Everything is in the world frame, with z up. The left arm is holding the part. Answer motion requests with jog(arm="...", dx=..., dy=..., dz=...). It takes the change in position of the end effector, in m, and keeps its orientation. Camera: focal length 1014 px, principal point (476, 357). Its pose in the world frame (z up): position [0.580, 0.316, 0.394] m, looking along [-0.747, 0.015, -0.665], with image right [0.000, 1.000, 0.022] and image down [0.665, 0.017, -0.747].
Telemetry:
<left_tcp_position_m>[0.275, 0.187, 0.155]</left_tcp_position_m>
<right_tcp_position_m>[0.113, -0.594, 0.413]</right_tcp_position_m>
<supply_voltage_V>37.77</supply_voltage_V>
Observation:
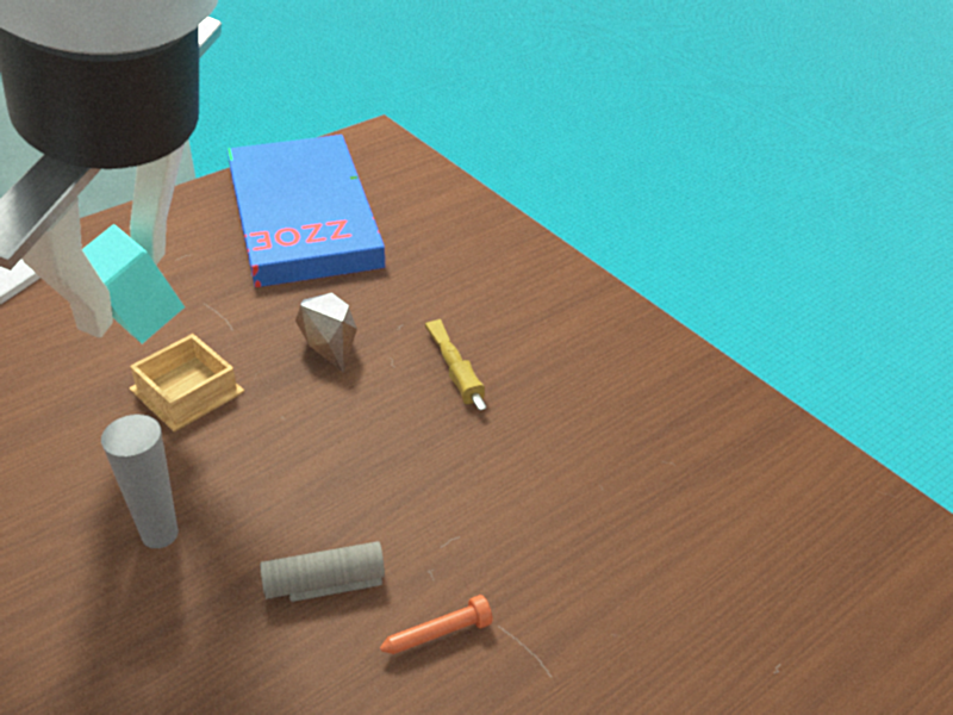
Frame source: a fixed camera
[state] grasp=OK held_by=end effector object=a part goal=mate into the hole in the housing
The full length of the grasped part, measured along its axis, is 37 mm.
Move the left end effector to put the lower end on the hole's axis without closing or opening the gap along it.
jog(arm="left", dx=-0.003, dy=0.007, dz=0.000)
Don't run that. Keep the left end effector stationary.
jog(arm="left", dx=0.000, dy=0.000, dz=0.000)
